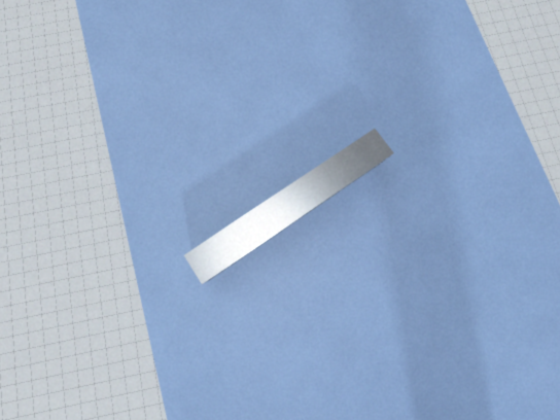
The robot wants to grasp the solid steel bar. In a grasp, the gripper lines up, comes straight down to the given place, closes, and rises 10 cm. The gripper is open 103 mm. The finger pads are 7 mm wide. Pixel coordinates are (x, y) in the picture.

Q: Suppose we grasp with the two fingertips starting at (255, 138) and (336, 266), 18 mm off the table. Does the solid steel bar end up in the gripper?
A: Yes.
